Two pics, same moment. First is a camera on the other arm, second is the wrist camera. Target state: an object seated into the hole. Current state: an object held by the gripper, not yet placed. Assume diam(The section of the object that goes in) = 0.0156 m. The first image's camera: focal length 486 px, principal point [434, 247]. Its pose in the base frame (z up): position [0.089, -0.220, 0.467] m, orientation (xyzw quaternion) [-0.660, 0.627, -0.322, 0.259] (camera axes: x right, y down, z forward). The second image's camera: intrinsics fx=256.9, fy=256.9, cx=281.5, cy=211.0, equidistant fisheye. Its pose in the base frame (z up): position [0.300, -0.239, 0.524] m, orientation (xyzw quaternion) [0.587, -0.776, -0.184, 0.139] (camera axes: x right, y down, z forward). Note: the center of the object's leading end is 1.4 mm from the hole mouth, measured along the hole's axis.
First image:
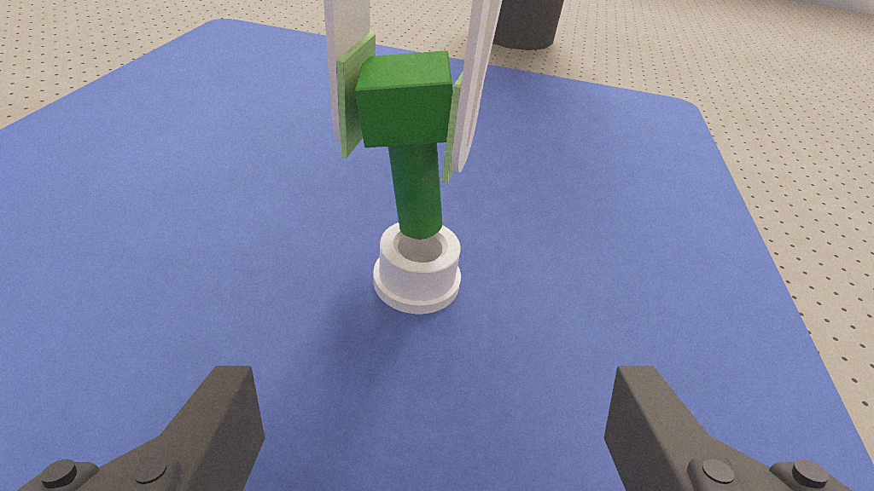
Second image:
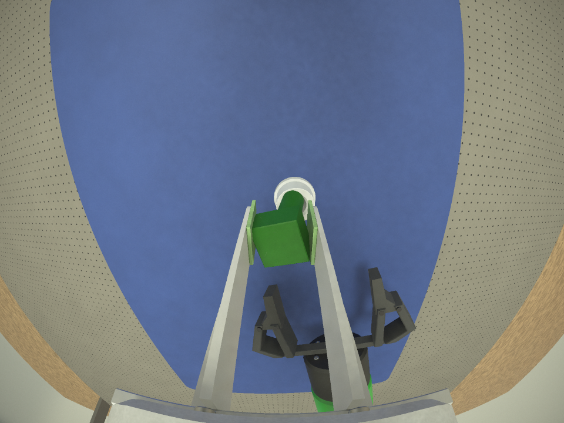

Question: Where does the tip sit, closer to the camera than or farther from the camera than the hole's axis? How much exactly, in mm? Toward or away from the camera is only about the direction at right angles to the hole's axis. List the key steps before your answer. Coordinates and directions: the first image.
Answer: The first image: tip at [421, 229], hole at [420, 243]
The second image: tip at [293, 199], hole at [295, 206]
Let g be the gap along the axis, d the offset away from the first image's camera, and s the offset to the right in the first image
s ≈ -0.3 mm
In the first image it looks 5.3 mm out along the axis: 0.75 g + 0.66 d = 5.3
In the second image it looks -5.1 mm out along the axis: 0.43 g - 0.9 d - 0.1 s = -5.1
Solving: g = 1.4 mm, d = 6.4 mm
Answer: farther, 6.4 mm
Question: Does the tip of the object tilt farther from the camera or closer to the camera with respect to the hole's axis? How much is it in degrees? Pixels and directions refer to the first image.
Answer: closer, 1°
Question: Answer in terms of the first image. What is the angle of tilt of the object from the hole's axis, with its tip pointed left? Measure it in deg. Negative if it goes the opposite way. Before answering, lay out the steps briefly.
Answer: Tip at [421, 229]
50 mm back along its center line: [407, 96]
If it were straight, that would be at [435, 98]
The difference has a component of 28.2 px left
At about 3.39 px/mm, that's 28.2 / 3.39 = 8.3 mm
Its rear end leans asin(8.3 / 50) = 10° that way, so its tip points right
Answer: -10
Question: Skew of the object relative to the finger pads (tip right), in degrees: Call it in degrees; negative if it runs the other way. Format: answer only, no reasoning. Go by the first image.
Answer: 10
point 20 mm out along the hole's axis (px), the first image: [425, 197]
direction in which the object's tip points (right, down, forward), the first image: [0.07, 0.77, 0.64]
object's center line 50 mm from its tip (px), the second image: [281, 237]
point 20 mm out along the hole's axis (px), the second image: [297, 219]
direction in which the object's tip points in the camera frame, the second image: [0.17, -0.46, 0.87]
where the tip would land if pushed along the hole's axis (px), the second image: [293, 198]
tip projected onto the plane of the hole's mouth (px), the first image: [420, 232]
